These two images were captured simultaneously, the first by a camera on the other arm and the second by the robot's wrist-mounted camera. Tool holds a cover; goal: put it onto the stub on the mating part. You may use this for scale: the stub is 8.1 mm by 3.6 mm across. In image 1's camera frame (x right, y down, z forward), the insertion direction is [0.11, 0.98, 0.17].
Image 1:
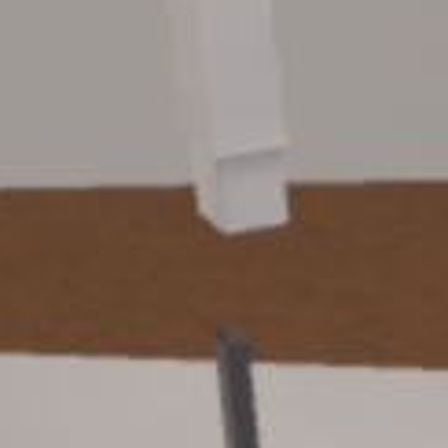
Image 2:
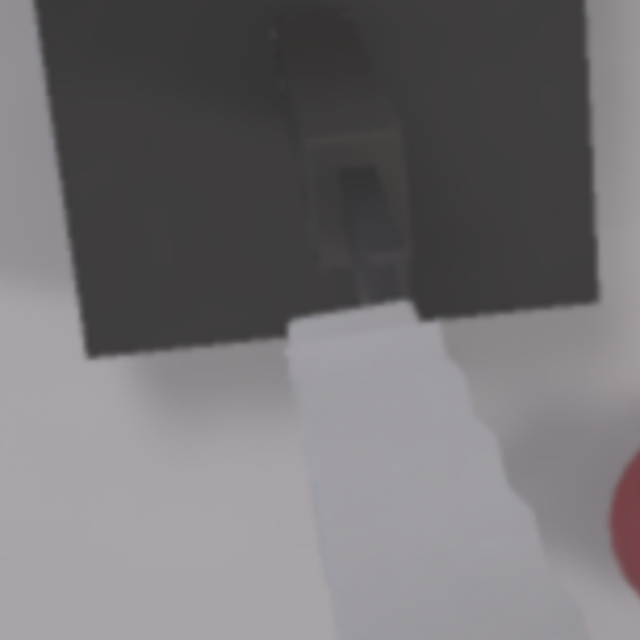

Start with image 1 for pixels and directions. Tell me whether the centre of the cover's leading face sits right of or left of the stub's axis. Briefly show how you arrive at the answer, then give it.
Leading end at [242, 217], stub at [229, 330]
Gap along the axis ≈ 15.9 mm
Pushed straight on, it lands at [253, 323]
Its miss has a component of 24.5 px right
Scale that way ≈ 6.91 px/mm
Offset = 24.5 / 6.91 = 3.5 mm
=> right
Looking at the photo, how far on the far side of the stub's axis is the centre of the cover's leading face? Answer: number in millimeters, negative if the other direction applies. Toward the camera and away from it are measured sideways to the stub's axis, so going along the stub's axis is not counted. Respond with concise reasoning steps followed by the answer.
Image 1: leading end at [242, 217], stub at [229, 330]
Image 2: leading end at [362, 395], stub at [389, 299]
Let g be the gap along the axis, d the offset away from image 1's camera, and s the offset to the right in image 1
s ≈ 3.5 mm
In image 1 it looks 15.8 mm out along the axis: 0.95 g + 0.3 d = 15.8
In image 2 it looks 6.4 mm out along the axis: 0.36 g + 0.86 d - 0.36 s = 6.4
Solving: g = 15.9 mm, d = 2.2 mm
=> 2.2
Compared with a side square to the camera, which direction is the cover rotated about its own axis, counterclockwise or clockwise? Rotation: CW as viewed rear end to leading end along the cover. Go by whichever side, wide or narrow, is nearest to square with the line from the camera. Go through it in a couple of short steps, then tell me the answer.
Across its leading end, its midline runs from [210, 223] to [274, 211]
Square to the camera, that would run from [209, 220] to [275, 213]
So it's rolled about 15° counterclockwise
=> counterclockwise
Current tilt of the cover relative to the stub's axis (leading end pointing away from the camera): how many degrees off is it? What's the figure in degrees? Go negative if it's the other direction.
3
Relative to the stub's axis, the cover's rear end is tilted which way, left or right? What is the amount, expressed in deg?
1 deg left
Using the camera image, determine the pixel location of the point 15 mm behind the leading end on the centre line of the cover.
[230, 115]
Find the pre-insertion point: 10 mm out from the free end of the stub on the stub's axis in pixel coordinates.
[222, 263]
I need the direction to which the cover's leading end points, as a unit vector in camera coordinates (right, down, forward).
[0.12, 0.97, 0.22]
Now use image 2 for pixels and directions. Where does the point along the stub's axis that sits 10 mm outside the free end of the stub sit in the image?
[403, 343]
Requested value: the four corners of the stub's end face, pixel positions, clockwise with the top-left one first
[375, 265], [397, 263], [403, 332], [382, 335]
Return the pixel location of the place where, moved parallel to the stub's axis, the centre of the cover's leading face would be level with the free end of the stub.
[344, 320]
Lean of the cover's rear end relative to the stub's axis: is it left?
no
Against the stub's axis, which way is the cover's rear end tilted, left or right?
right
